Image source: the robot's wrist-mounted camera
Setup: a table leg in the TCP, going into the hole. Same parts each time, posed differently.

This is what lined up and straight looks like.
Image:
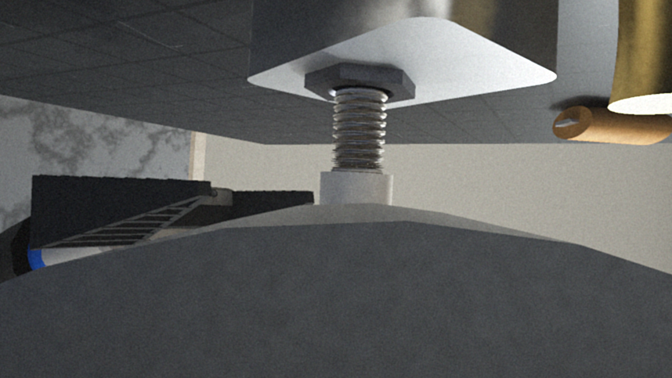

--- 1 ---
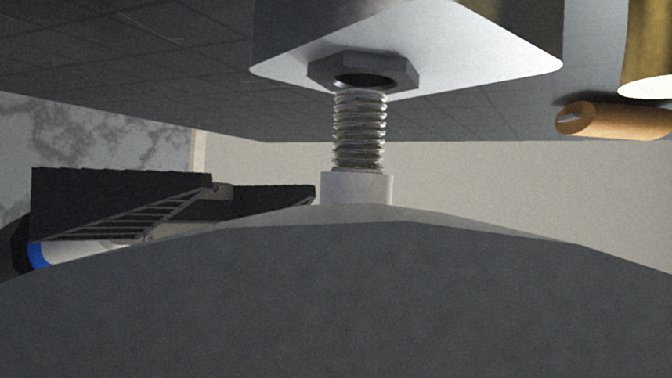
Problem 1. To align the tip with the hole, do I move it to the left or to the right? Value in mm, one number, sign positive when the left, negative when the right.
-0.8
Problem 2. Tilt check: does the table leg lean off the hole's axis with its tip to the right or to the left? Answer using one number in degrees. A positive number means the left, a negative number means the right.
0
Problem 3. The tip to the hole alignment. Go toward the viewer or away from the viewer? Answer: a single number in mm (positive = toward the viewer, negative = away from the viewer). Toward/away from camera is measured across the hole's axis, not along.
+1.5
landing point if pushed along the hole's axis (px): (361, 84)

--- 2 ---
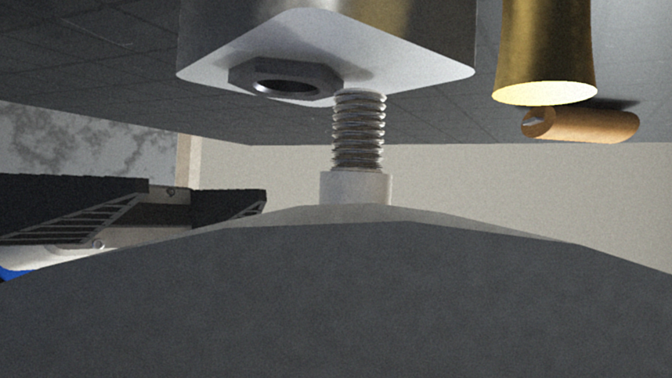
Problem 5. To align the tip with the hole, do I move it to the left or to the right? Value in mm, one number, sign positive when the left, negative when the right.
+21.4
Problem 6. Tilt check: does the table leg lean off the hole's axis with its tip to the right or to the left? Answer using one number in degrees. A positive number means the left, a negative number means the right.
0
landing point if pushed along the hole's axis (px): (360, 93)

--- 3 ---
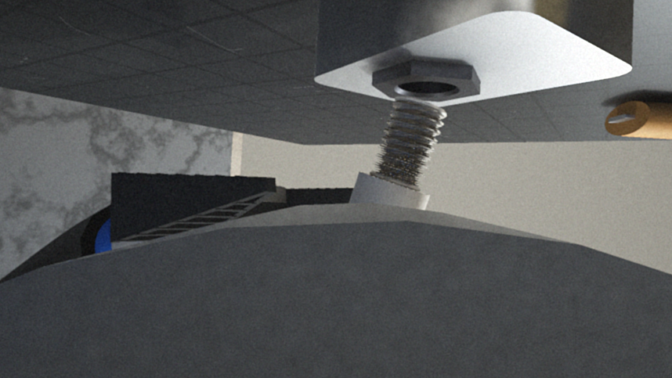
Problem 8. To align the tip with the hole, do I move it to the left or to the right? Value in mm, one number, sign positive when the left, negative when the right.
-1.5
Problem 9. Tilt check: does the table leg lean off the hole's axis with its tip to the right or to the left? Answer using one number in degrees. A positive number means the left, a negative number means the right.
-16
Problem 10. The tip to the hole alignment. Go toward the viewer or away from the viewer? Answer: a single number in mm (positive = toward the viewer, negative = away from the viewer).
-5.8
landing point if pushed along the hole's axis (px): (421, 85)

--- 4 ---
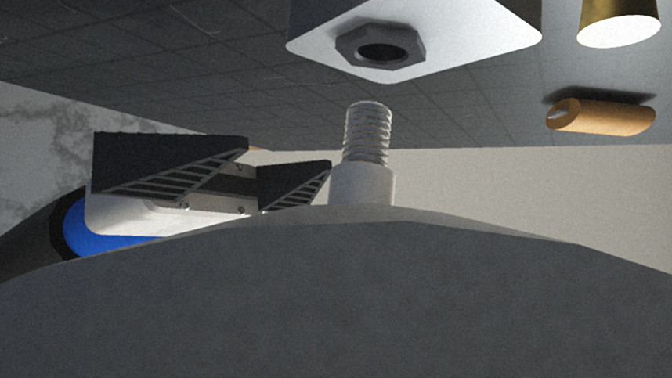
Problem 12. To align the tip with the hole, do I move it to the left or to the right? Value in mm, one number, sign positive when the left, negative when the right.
-3.0
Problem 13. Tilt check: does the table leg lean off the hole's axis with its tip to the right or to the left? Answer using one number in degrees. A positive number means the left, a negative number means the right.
-2
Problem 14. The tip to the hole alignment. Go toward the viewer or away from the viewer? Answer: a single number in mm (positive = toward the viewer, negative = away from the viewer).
-1.1
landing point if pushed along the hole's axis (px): (372, 53)

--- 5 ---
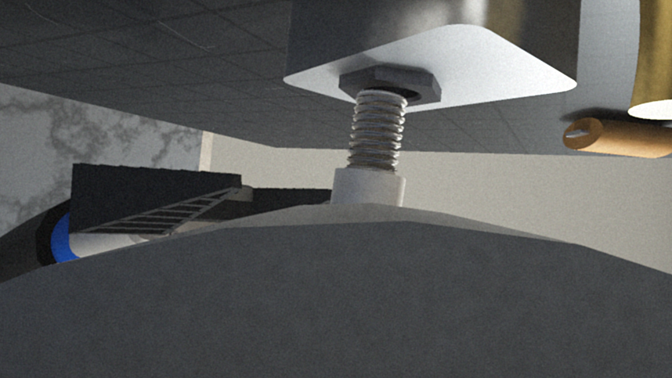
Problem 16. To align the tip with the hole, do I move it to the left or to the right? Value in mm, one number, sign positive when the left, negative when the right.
-2.7
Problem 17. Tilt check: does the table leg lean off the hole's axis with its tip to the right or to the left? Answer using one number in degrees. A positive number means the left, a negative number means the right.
-4
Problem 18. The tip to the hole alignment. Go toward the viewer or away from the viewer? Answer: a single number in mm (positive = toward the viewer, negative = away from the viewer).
-4.4
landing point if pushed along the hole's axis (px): (382, 90)

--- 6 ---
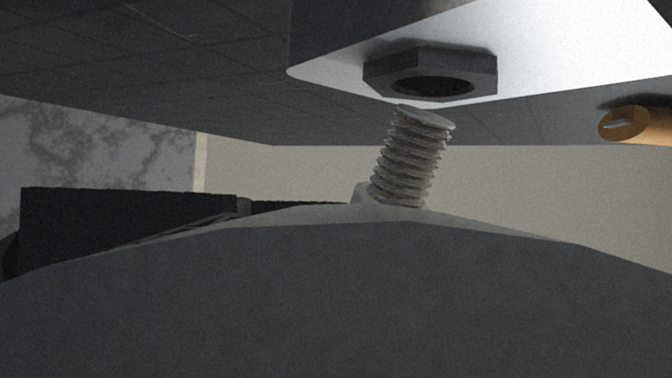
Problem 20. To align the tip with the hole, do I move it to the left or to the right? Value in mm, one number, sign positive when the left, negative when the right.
-1.1
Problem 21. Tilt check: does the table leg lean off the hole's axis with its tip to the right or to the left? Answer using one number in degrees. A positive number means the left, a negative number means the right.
-18
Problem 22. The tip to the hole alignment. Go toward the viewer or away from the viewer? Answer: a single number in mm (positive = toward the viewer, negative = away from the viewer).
+4.7
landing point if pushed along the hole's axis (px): (427, 92)

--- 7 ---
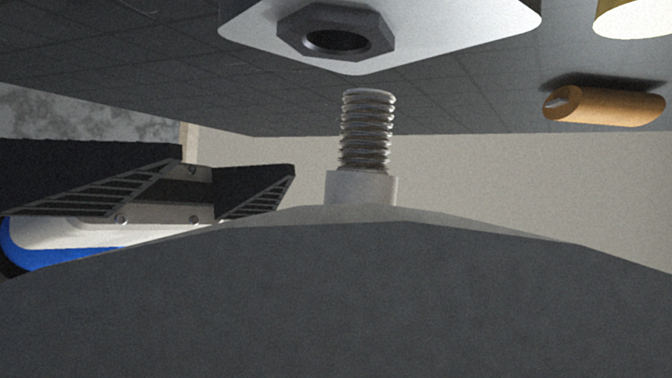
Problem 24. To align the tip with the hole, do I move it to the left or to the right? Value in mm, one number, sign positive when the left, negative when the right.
+10.0
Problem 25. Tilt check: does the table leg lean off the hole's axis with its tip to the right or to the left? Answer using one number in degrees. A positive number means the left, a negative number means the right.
-2
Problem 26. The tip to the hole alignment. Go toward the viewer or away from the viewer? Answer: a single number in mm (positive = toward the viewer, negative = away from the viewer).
+7.2
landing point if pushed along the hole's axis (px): (371, 54)
